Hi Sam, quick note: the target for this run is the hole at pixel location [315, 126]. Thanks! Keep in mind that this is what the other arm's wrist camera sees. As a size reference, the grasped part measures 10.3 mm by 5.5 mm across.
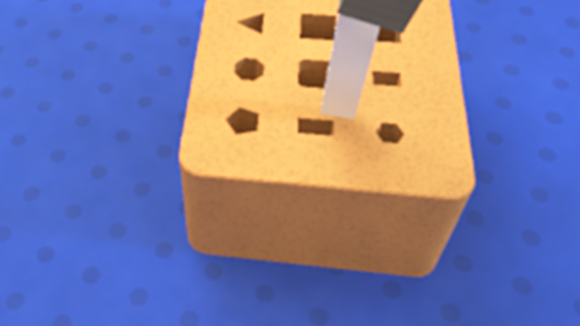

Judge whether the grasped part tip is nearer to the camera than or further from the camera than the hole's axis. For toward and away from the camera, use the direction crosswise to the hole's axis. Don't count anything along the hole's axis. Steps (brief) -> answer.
Leading end at (338, 108), hole at (315, 126)
Gap along the axis ≈ 4.3 mm
Pushed straight in, it lands at (336, 117)
Its miss has a component of 12.9 px further from the camera
Scale that way ≈ 2.57 px/mm
Offset = 12.9 / 2.57 = 5.0 mm
Answer: further

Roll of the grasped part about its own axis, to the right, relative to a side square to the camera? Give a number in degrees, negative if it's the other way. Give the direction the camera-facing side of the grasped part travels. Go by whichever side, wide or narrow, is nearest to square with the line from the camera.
3

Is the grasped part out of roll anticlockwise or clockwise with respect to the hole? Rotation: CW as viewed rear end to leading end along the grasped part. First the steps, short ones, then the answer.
Across its leading end, its midline runs from (321, 105) to (355, 112)
Matched to the hole, that would run from (321, 107) to (355, 110)
So it's rolled about 7° clockwise
Answer: clockwise

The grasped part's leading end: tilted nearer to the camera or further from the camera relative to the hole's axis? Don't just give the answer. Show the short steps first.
If it were straight, the grasped part would be seen about 39° from end-on
It's seen about 32° from end-on
Its rear end leans 39 - 32 = 7° nearer to the camera, so its leading end points further from the camera
Answer: further

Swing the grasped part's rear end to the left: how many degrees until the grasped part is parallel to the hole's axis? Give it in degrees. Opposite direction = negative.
1
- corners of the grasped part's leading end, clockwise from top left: (322, 98), (356, 104), (354, 119), (319, 113)
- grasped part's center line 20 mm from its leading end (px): (346, 71)
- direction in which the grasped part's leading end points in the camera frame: [0.08, 0.55, 0.83]
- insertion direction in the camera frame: [0.06, 0.64, 0.76]
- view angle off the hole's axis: 37°
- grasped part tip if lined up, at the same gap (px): (316, 118)
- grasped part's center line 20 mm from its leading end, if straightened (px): (346, 65)
